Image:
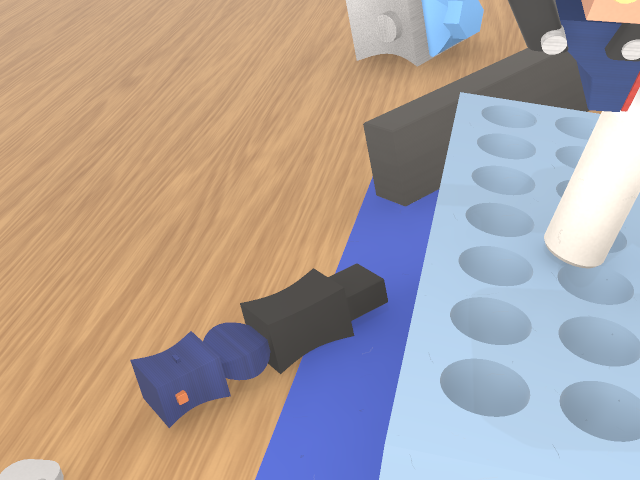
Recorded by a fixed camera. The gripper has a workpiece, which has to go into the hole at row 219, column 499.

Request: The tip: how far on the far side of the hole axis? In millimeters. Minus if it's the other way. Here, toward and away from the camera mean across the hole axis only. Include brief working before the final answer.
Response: Tip at x=572, y=251, hole at x=499, y=219
Gap along the axis ≈ 1.3 mm
Pushed straight in, it lands at x=571, y=255
Its miss has a component of 20.4 px toward the camera
Scale that way ≈ 2.03 px/mm
Offset = 20.4 / 2.03 = 10.0 mm
So: -10.0
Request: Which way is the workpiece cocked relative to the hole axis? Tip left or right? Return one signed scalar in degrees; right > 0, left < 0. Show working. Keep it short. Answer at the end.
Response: Tip at x=572, y=251
30 mm back along its center line: x=628, y=136
If it were straight, that would be at x=603, y=130
The difference has a component of 26.1 px right
At about 4.9 px/mm, that's 26.1 / 4.9 = 5.3 mm
Its rear end leans asin(5.3 / 30) = 10° that way, so its tip points left
So: -10
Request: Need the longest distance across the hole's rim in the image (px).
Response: 69 px
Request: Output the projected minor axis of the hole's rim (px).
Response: 32 px
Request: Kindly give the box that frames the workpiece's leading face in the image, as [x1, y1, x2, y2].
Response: [545, 234, 599, 268]
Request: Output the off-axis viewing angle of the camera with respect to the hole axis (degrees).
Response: 62°
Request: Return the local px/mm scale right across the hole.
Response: 4.2
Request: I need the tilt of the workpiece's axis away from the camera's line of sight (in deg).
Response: 63°
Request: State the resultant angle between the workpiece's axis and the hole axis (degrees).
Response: 10°
